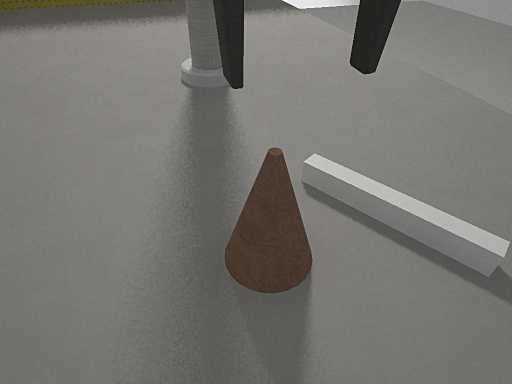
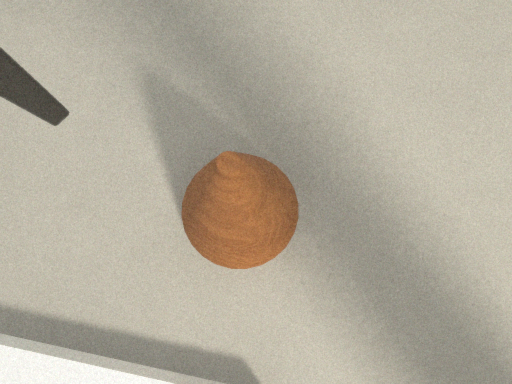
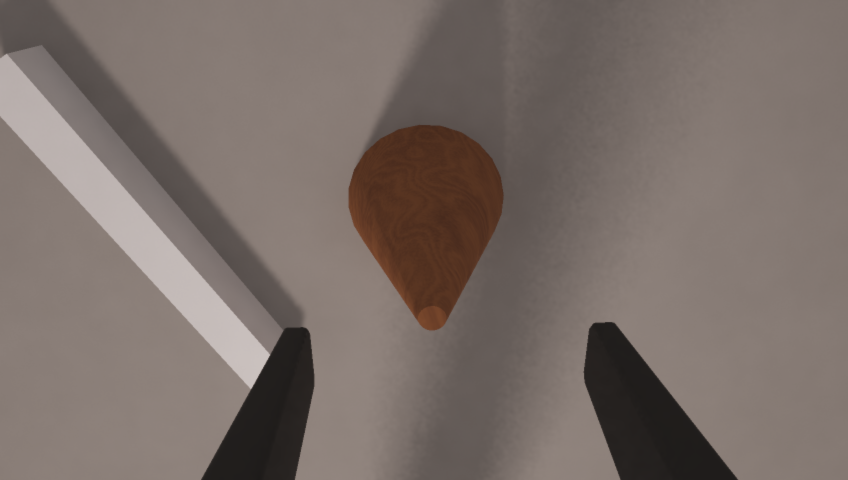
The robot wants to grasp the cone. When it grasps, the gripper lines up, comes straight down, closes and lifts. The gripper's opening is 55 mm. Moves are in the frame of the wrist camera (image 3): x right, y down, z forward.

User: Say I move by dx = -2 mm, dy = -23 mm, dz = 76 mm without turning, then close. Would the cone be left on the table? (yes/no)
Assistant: yes

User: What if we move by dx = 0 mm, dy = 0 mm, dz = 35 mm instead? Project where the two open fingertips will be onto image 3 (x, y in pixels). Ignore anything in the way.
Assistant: (337, 329) and (550, 326)

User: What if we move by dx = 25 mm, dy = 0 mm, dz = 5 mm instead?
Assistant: (435, 351) and (697, 346)

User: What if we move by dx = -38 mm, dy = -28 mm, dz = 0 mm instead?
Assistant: (123, 216) and (398, 212)
